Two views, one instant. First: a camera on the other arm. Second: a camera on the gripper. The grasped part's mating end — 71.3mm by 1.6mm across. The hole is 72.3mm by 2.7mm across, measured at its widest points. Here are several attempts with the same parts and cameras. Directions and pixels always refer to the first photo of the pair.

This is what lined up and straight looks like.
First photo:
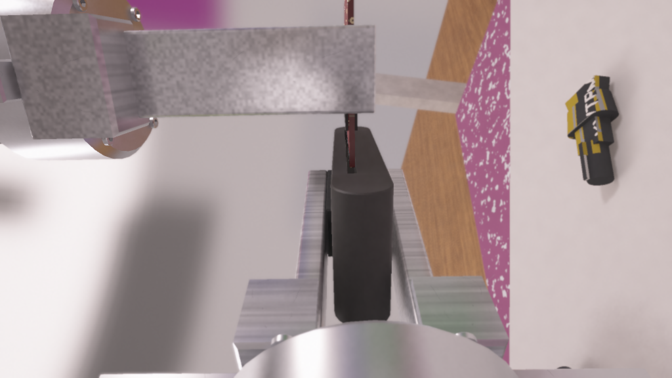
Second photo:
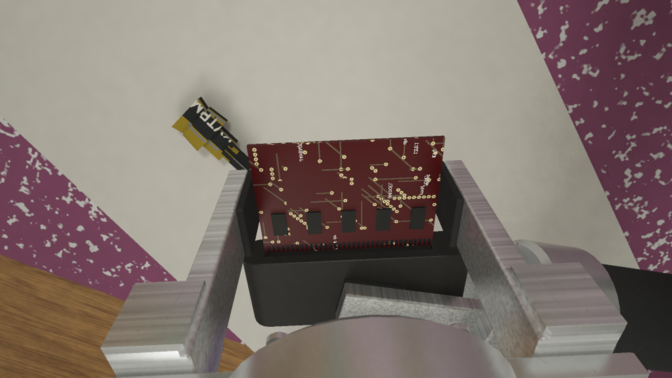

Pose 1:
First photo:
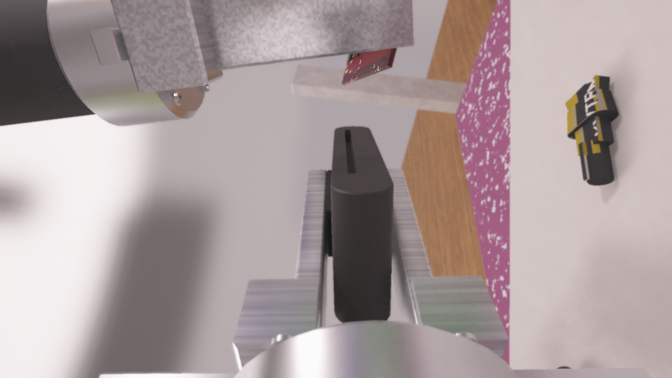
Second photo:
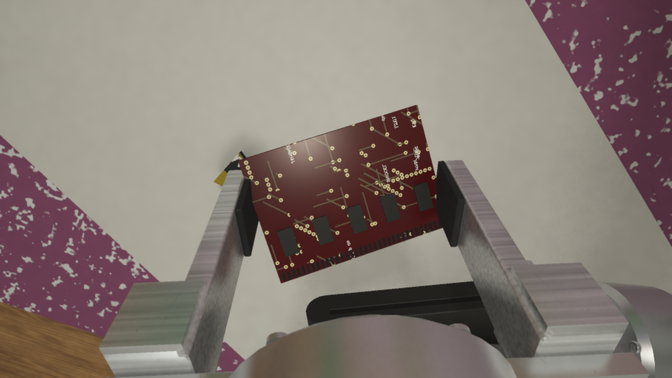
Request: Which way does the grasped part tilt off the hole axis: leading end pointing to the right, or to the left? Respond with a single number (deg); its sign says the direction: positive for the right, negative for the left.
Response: -15.1
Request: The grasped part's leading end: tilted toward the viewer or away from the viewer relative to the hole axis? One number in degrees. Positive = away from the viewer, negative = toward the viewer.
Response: -11.6
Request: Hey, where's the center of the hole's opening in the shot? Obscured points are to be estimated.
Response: (349, 146)
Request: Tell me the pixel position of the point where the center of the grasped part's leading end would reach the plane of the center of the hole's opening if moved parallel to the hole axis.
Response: (361, 136)

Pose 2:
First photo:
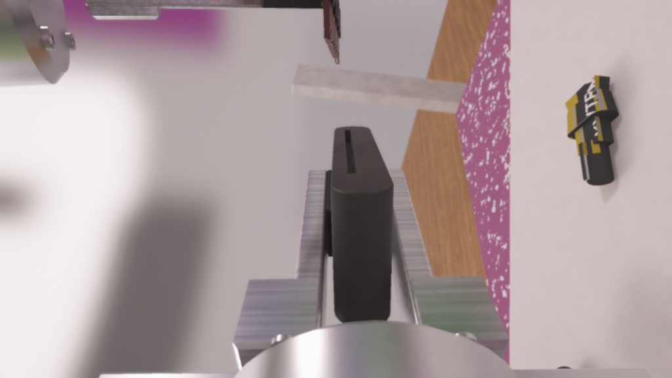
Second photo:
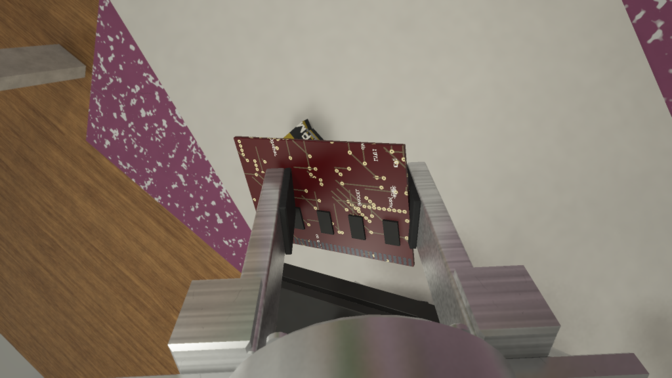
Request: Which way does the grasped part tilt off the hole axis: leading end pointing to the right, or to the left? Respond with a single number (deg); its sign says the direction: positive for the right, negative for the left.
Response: 0.1
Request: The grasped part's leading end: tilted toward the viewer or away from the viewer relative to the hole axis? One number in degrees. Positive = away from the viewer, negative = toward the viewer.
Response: -6.0
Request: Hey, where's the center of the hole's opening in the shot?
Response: (349, 146)
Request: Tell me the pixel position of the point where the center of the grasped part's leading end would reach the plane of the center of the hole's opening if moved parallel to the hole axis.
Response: (335, 146)

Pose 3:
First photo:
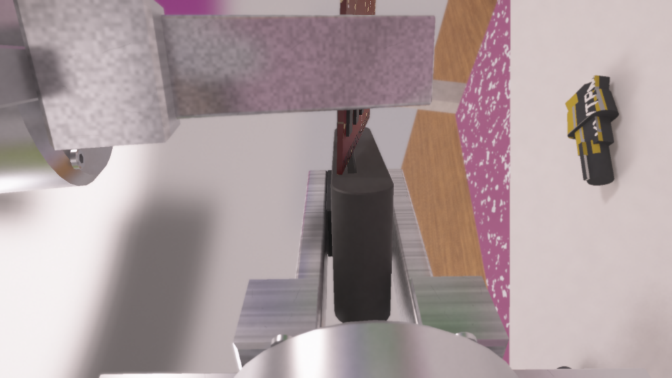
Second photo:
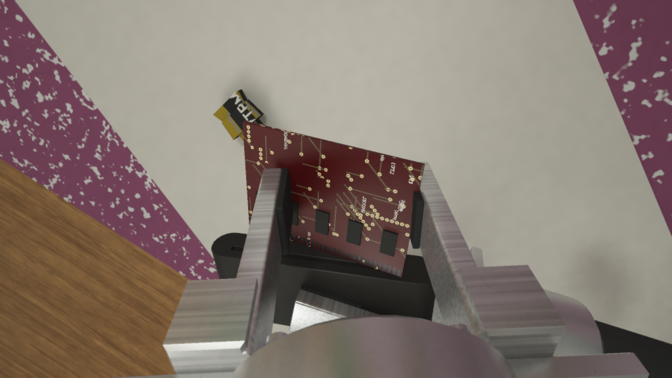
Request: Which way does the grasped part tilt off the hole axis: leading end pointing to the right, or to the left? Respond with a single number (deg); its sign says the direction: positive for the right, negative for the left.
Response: -2.5
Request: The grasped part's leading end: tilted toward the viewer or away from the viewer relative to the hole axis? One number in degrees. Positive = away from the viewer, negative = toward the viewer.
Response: 5.0
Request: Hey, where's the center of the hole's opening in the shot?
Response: (349, 146)
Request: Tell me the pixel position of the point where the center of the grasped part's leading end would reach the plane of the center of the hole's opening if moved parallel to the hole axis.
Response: (356, 149)

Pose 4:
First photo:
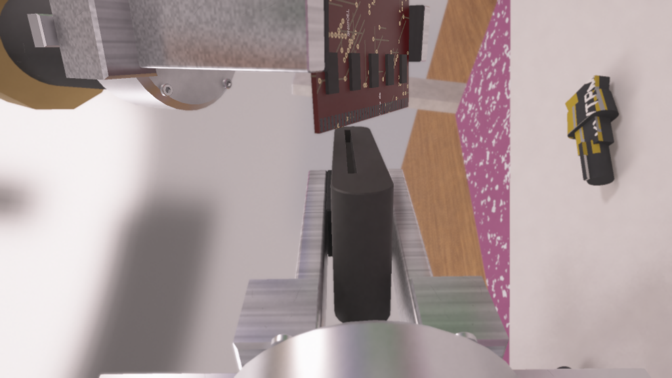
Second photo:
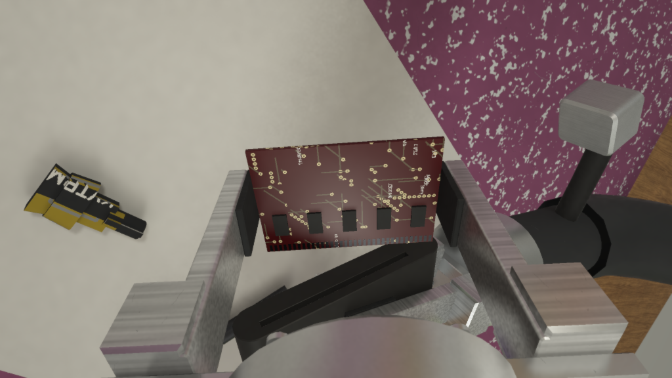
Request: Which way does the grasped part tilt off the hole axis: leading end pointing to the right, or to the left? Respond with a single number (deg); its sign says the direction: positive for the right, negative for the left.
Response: 1.5
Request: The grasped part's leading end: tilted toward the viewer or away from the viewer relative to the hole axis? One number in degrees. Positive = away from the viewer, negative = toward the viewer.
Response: -1.6
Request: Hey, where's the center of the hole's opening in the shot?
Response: (349, 146)
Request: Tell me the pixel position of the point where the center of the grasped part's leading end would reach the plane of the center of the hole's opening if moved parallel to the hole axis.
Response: (371, 152)

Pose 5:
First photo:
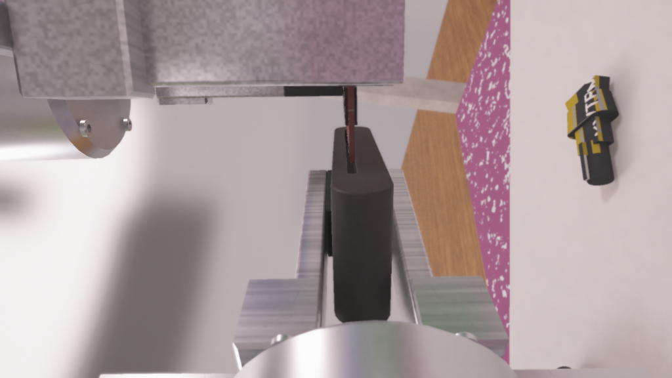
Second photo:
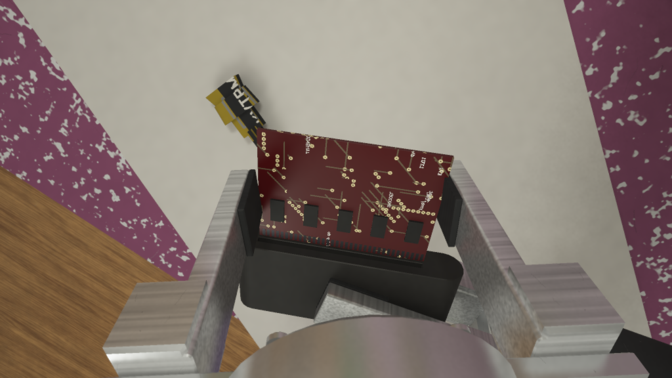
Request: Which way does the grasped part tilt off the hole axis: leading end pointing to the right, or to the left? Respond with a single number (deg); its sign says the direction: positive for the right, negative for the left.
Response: 0.4
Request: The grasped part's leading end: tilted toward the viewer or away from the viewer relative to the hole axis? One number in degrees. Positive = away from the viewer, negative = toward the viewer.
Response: 0.0
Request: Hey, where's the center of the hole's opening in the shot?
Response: (349, 146)
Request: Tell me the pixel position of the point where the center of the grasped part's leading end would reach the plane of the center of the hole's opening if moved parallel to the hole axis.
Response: (349, 146)
